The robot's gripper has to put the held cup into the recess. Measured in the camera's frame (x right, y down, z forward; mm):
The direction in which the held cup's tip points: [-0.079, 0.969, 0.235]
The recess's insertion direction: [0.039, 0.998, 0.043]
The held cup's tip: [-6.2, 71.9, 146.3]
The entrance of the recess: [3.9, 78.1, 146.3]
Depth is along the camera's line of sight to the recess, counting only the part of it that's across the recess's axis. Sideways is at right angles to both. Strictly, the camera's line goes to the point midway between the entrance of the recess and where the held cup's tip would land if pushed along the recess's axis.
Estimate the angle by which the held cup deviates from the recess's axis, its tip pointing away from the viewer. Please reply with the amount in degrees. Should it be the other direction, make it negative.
+11

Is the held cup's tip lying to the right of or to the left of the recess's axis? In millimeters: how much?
9.8 mm left

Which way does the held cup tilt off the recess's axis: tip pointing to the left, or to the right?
Left

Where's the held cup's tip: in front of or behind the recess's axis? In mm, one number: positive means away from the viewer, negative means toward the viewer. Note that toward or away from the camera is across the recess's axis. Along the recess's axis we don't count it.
+0.5
